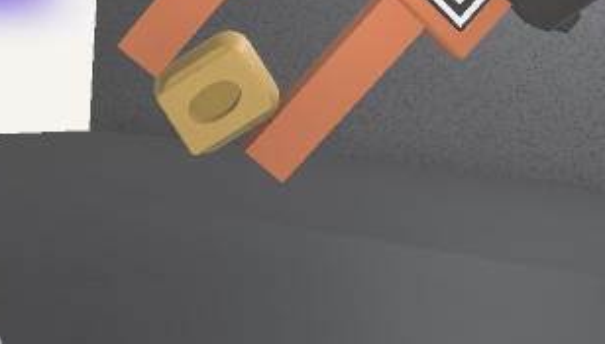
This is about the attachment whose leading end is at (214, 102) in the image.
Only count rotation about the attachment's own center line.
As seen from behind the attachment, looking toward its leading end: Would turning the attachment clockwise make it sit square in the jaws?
yes
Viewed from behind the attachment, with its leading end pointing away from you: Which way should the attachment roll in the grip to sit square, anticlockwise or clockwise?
clockwise
